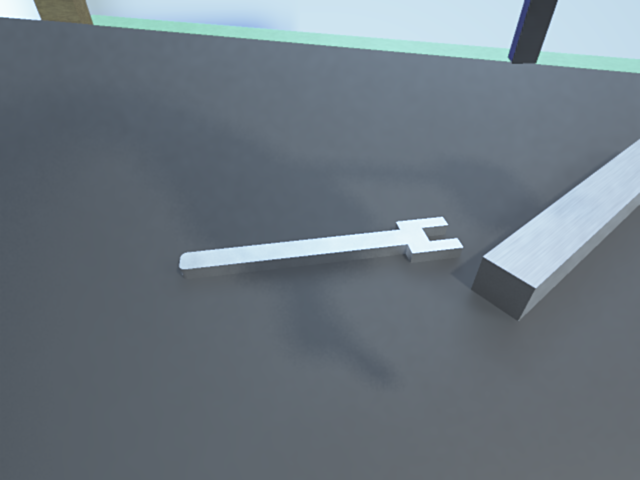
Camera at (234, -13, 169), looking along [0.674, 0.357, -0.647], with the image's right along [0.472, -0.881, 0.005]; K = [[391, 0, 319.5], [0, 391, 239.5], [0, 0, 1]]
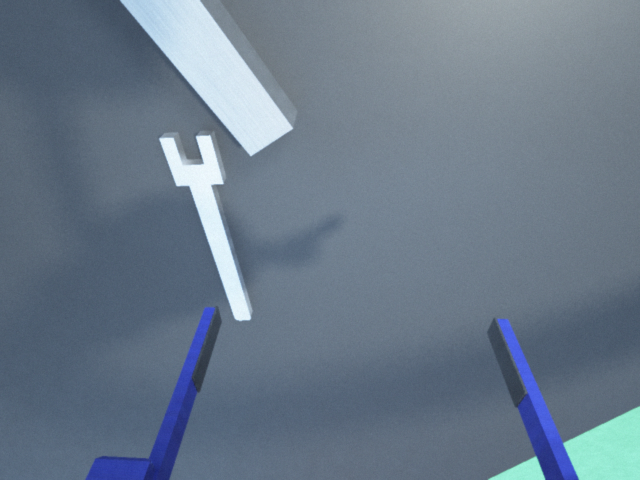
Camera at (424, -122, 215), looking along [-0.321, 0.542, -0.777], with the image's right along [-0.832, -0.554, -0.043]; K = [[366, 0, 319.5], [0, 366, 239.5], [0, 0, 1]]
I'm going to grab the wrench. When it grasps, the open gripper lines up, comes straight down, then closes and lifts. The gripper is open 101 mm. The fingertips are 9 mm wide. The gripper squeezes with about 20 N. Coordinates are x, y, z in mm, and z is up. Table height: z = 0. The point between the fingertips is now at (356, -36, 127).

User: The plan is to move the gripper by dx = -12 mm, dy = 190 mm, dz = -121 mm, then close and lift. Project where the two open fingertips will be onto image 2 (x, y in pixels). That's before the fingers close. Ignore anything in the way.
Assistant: (181, 324) and (290, 328)

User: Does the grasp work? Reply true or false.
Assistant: false
